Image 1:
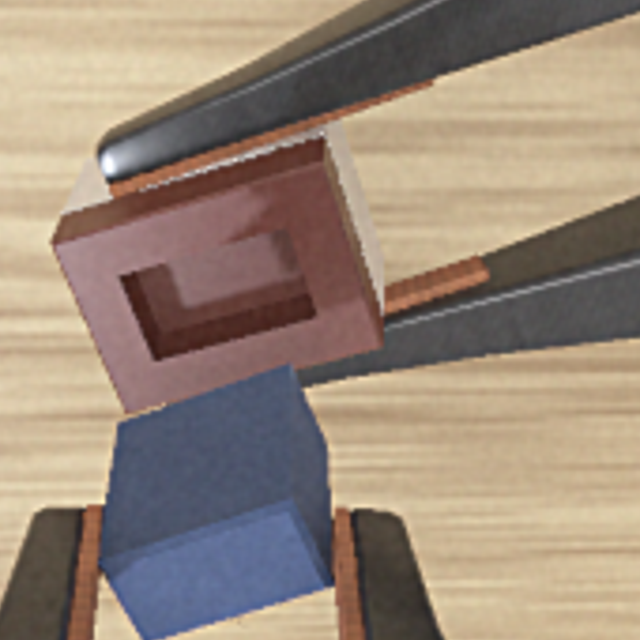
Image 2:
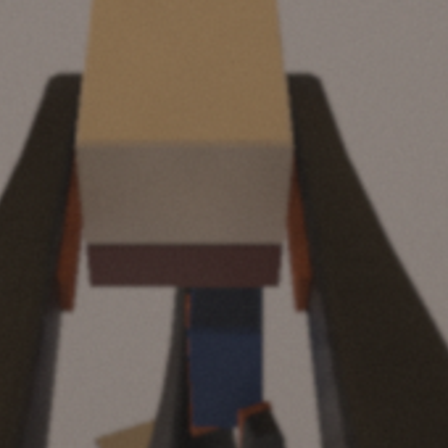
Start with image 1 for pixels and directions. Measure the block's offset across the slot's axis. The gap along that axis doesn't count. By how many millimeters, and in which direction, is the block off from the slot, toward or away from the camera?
5 mm away from the camera
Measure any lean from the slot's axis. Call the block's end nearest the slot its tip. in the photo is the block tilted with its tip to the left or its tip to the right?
left
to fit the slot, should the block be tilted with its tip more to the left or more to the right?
right
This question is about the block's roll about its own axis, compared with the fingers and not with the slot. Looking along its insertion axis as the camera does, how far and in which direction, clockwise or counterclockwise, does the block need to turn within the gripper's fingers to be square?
It needs to turn 24° clockwise in the fingers.
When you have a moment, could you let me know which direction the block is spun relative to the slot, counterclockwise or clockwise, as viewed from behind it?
Counterclockwise
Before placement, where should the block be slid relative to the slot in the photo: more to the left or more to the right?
It should be slid more to the left.
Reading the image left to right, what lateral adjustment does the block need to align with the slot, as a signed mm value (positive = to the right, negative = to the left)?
-3 mm
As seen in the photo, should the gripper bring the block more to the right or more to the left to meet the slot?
It should bring it more to the left.
